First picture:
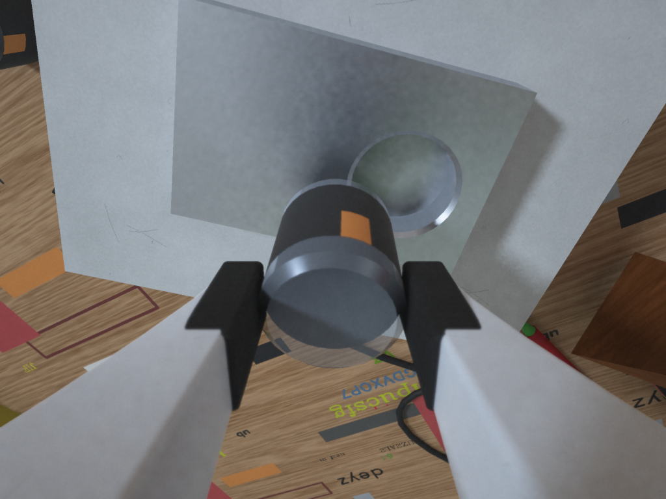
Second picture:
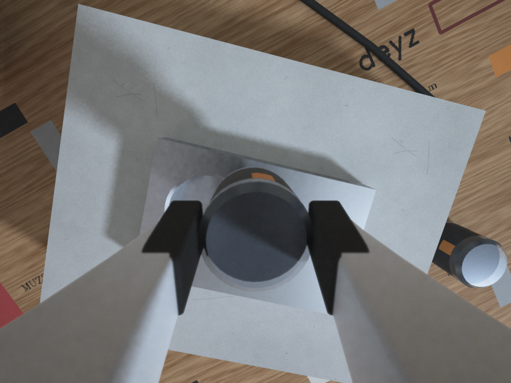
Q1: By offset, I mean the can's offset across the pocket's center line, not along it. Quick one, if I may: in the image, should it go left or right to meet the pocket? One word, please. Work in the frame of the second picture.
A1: left
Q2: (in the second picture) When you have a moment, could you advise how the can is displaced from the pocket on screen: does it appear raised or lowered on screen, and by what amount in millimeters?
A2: Raised, 5.5 mm
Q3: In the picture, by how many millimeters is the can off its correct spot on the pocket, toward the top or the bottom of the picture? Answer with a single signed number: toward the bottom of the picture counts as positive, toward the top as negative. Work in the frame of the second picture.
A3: -5.5 mm
